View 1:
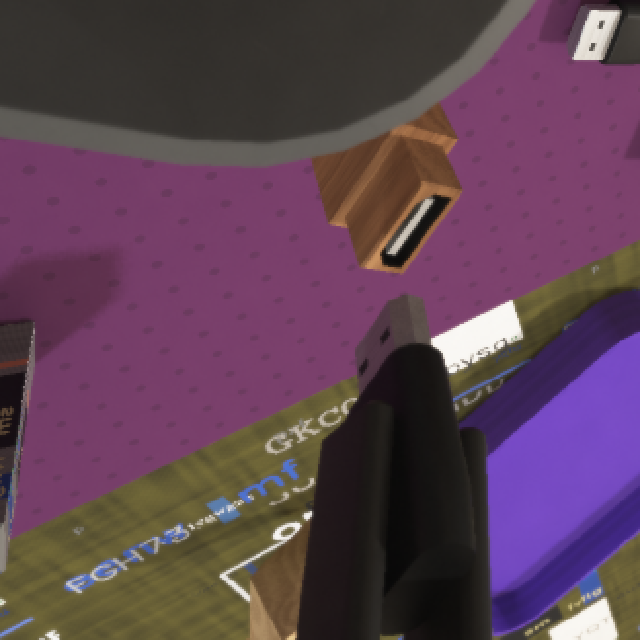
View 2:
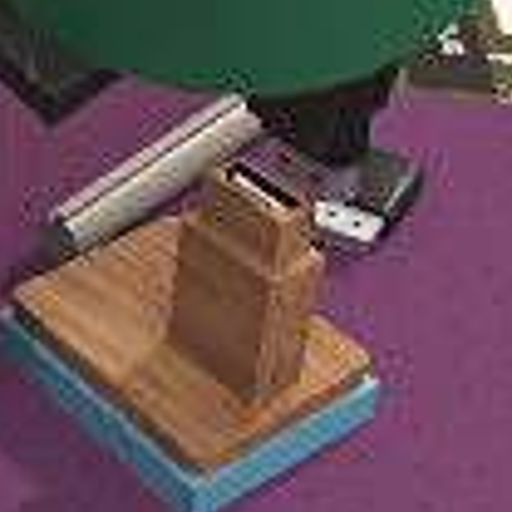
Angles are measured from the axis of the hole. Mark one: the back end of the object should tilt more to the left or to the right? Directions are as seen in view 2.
right

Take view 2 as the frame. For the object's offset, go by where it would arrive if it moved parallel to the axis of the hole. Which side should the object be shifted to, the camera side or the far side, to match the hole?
The far side, 7.3 mm.

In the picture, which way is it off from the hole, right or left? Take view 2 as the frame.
right

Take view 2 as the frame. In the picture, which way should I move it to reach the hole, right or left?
left

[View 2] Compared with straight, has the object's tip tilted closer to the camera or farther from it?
Farther from the camera.

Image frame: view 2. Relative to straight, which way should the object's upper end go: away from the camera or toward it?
Its upper end should go away from the camera.
